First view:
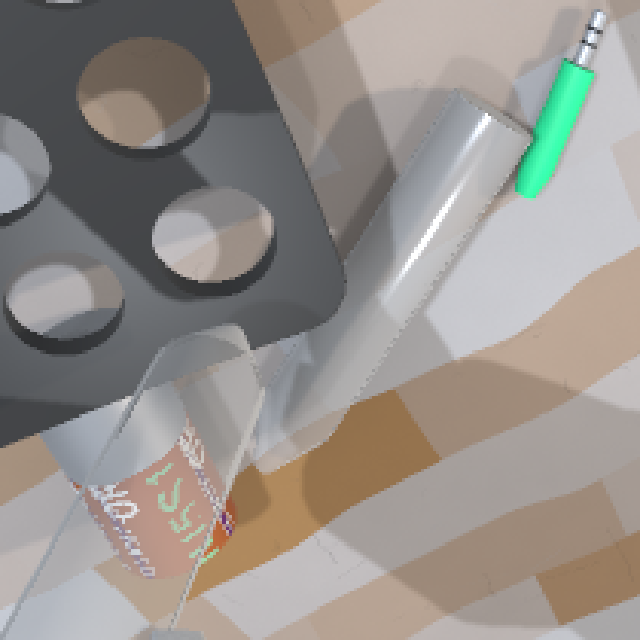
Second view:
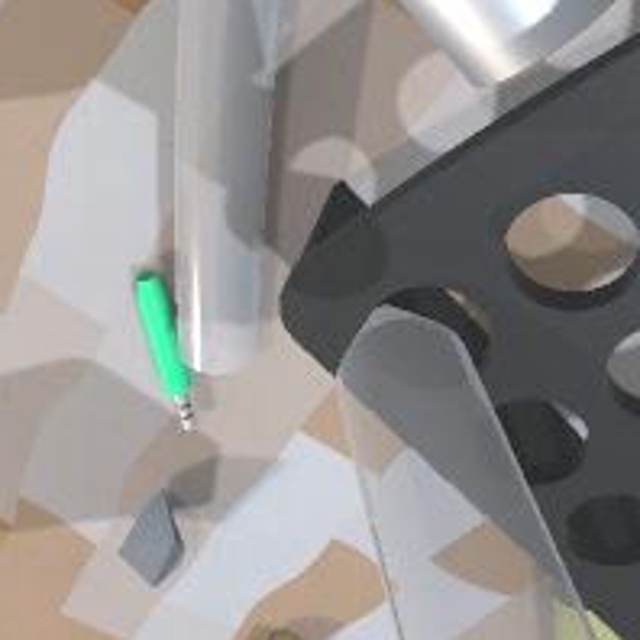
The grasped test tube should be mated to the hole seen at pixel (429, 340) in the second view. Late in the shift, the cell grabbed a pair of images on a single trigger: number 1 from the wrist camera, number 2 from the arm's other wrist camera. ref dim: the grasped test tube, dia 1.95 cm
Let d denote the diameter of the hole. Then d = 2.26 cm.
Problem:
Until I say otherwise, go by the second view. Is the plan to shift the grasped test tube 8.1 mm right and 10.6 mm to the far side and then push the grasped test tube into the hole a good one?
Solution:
No. Tilt the grasped test tube's rear end 17° left and 10° to the far side, pivoting on its tip. Then make that move, and guide it straight in.
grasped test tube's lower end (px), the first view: (231, 335)
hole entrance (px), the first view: (215, 243)
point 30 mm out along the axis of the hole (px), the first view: (233, 322)
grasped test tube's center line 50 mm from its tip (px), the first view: (150, 503)
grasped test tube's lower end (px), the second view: (385, 319)
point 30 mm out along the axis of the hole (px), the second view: (406, 457)
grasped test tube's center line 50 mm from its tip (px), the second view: (454, 526)
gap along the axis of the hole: 11.3 mm
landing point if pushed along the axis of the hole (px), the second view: (395, 280)
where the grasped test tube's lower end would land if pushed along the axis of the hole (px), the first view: (224, 306)
